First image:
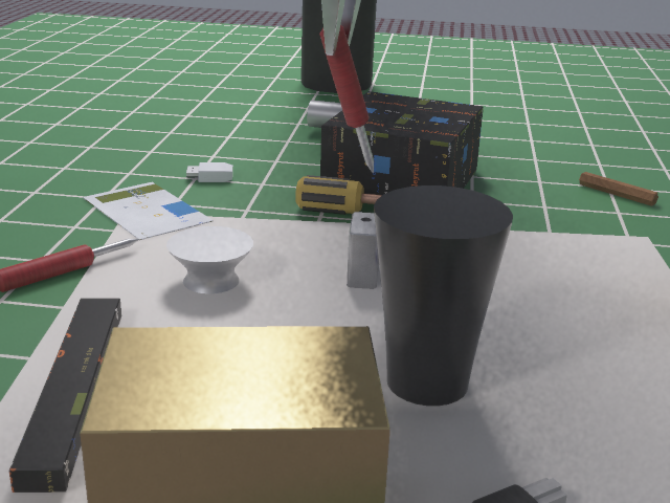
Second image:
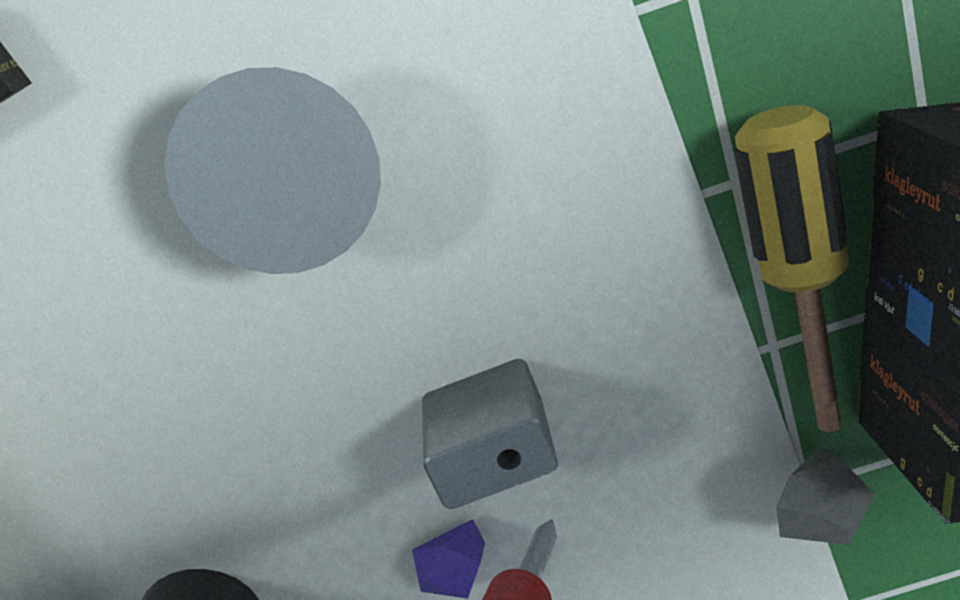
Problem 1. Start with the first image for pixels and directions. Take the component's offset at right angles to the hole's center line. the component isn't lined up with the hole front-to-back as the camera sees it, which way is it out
back, away from the camera
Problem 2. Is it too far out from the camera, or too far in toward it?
Too far out from the camera, 7 mm.
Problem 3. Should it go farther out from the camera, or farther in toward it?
Farther in toward the camera, 7 mm.
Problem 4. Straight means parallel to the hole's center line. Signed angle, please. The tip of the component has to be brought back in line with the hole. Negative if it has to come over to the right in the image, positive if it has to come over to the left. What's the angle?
16°
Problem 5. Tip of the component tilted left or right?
Right
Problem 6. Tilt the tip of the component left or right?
Left
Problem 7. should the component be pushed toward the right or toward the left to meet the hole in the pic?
toward the left
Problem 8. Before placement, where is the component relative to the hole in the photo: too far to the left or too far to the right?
It's too far to the right.
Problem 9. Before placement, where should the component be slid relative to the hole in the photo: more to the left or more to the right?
It should be slid more to the left.
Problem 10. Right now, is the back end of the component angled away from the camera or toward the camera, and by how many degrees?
Toward the camera, 13 degrees
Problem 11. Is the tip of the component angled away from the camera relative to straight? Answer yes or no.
yes
